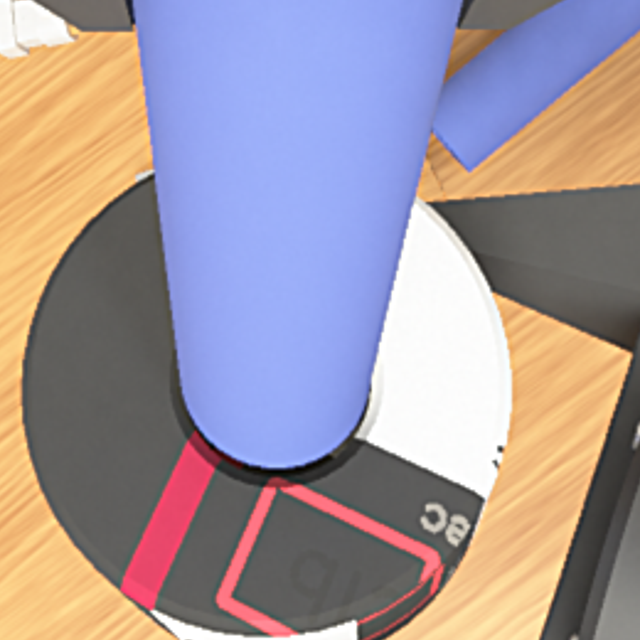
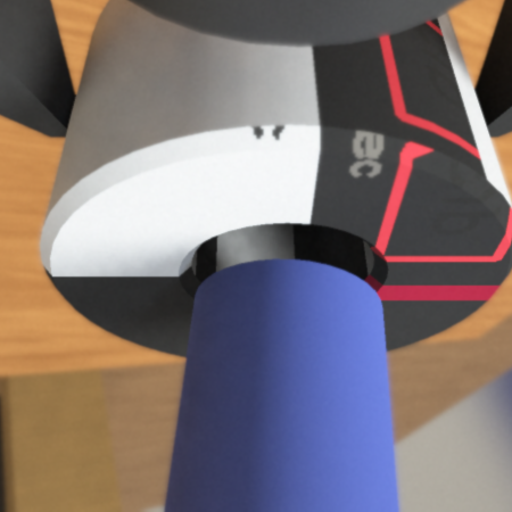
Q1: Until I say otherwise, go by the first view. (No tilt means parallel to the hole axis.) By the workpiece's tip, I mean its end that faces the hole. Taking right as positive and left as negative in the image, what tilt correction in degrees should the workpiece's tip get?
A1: 4.8°
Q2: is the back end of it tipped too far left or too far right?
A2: right
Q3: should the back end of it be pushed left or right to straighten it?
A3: left
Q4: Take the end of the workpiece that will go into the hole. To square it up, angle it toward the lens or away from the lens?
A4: Away from the lens
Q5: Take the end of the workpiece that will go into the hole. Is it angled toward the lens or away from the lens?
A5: Toward the lens
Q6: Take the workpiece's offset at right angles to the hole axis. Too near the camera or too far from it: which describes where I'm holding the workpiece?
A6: Too near the camera.
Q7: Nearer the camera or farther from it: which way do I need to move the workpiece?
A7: Farther from it.
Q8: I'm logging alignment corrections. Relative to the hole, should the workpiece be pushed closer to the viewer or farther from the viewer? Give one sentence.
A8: It should be pushed farther from the viewer.
